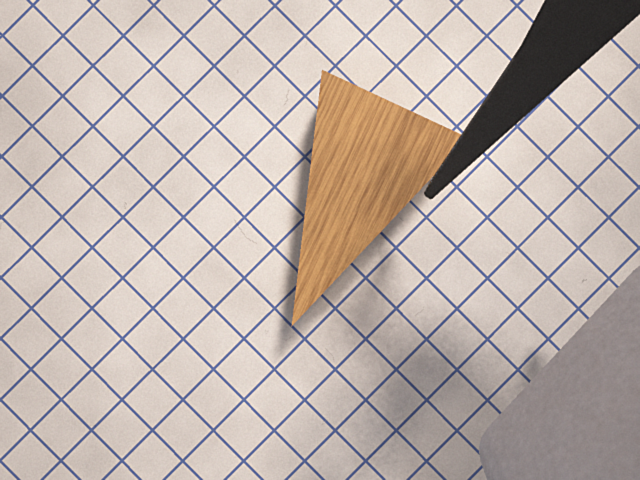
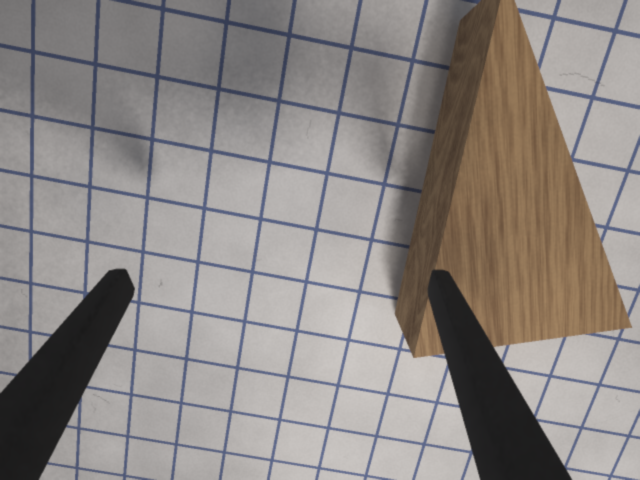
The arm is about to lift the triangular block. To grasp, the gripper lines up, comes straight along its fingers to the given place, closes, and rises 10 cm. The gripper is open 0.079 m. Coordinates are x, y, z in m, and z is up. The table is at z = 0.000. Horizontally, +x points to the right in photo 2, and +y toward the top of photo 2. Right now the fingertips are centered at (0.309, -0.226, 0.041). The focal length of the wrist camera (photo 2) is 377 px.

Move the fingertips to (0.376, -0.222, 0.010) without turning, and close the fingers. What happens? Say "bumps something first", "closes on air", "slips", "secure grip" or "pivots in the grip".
secure grip
